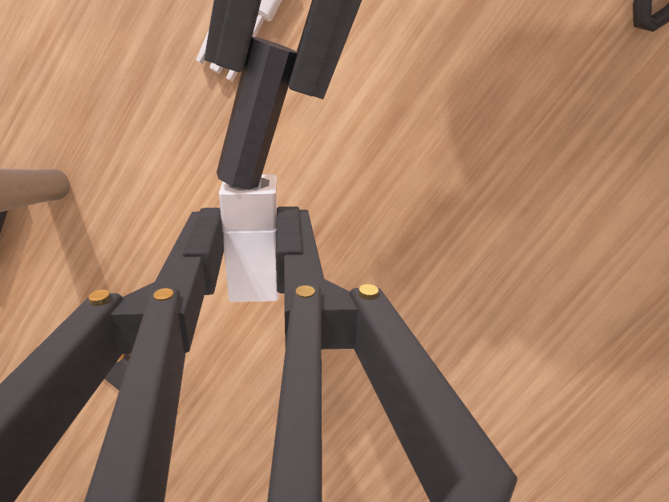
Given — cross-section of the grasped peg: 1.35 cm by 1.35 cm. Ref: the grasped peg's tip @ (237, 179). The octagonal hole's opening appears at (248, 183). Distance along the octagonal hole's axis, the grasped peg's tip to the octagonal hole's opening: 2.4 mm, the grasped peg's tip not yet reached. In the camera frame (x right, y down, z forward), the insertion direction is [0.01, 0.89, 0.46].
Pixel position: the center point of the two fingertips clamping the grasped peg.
(265, 77)
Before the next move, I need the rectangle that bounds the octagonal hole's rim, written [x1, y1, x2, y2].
[227, 176, 269, 190]
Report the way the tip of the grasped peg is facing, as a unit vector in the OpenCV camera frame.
[-0.31, 0.84, 0.45]
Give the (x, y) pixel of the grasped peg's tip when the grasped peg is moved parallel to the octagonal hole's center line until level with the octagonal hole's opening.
(237, 186)
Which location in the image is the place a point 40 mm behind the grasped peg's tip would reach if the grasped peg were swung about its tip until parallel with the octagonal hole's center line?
(228, 48)
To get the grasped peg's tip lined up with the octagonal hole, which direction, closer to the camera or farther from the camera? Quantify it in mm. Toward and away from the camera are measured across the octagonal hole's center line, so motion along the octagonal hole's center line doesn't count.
farther, 3 mm
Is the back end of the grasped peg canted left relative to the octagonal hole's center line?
no
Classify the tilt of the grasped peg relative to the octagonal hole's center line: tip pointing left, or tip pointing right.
left
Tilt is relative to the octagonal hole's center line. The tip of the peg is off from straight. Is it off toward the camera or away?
away
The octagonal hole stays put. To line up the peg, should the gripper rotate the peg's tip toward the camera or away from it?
Rotate the tip 3° toward the camera.
